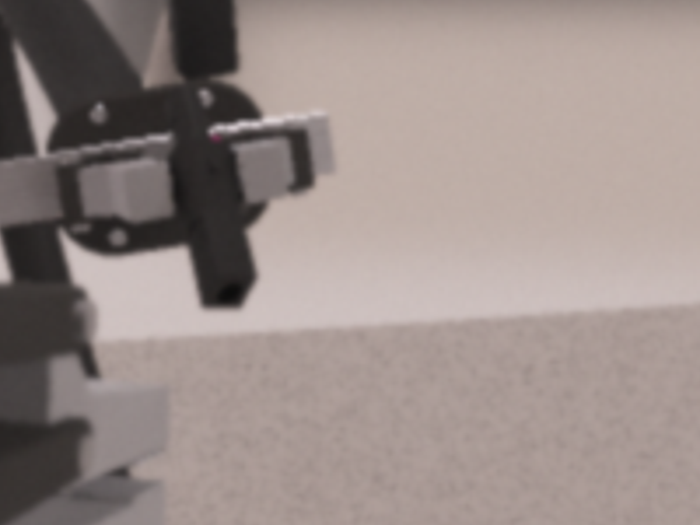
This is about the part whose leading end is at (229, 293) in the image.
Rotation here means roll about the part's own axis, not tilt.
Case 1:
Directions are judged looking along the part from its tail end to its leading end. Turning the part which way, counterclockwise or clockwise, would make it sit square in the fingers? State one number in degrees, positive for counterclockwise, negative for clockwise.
-18
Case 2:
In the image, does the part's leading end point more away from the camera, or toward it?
Toward
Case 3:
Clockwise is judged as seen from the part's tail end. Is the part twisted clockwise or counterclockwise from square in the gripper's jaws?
Counterclockwise
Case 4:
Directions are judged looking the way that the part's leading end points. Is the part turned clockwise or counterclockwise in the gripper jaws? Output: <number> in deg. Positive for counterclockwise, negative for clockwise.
18
